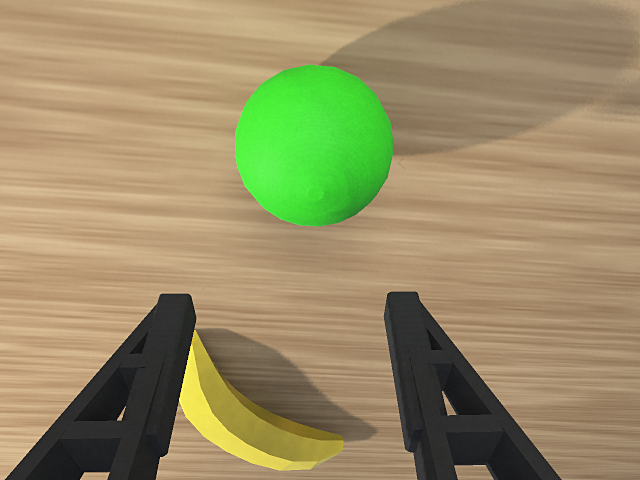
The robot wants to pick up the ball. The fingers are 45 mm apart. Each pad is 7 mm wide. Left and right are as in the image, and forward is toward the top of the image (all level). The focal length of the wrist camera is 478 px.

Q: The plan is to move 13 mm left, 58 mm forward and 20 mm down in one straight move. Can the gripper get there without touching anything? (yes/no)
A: yes

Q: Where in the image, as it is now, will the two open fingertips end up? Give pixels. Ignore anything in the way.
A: (87, 17) and (328, 19)

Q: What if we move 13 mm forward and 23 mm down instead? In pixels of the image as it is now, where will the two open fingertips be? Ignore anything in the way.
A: (202, 202) and (379, 201)
